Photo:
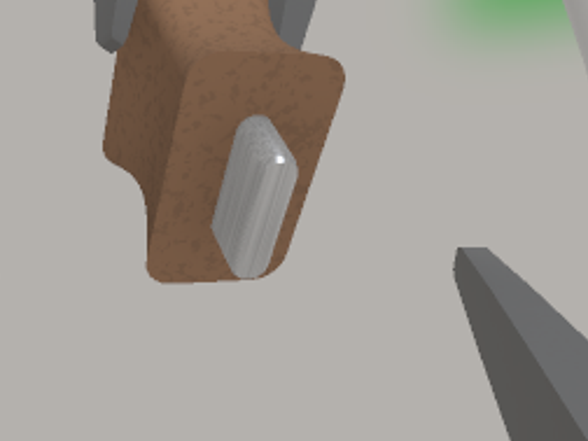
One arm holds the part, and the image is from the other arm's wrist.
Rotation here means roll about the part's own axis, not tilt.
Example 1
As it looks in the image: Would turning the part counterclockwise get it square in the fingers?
no
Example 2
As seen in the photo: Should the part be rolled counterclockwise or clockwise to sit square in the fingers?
clockwise
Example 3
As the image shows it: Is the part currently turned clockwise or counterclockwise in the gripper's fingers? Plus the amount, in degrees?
counterclockwise, 28.8°
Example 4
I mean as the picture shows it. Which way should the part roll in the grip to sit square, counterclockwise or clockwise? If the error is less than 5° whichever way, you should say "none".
clockwise
